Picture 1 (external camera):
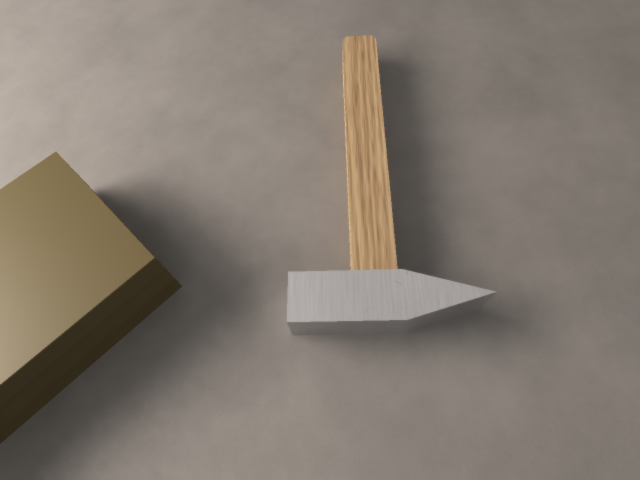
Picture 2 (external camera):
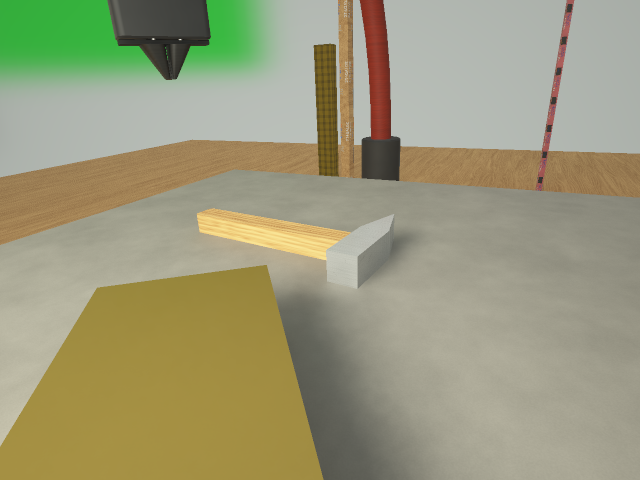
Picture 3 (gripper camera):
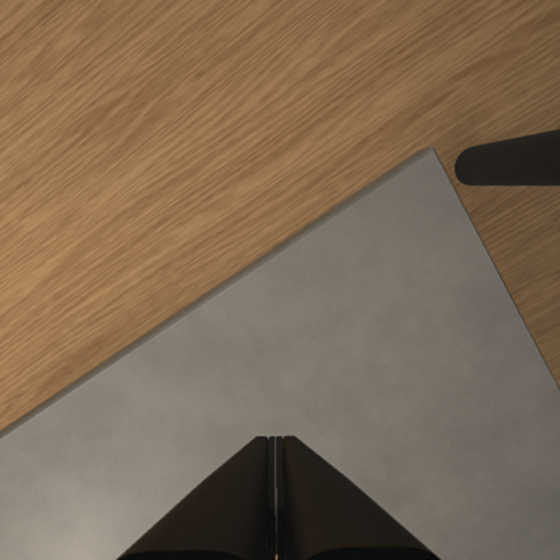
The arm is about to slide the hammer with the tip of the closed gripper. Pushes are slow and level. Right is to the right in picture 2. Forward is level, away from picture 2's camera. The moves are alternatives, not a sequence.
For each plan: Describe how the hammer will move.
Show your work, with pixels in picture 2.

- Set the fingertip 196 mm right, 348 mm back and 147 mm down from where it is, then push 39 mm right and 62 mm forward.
Center of mass: (354, 247)
Path: (309, 285) to (356, 249)
Looking along the push, its line passes 1 mm right of the center of mass.
That leaves almost no lever to turn it.
Answer: It slides along with almost no turn.

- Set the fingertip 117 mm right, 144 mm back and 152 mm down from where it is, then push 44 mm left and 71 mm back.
Center of mass: (354, 247)
Path: (248, 211) to (194, 233)
Looking along the push, its line passes 173 mm right of the center of mass.
Pushing on the right turns it counterclockwise.
Answer: It slides, and turns counterclockwise by about 20° (seen from above).

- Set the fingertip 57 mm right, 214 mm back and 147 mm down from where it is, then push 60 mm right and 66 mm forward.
Center of mass: (354, 247)
Path: (178, 228) to (247, 207)
Looking along the push, its line passes 178 mm left of the center of mass.
Pushing on the left turns it clockwise.
Answer: It slides, and turns clockwise by about 25° (seen from above).
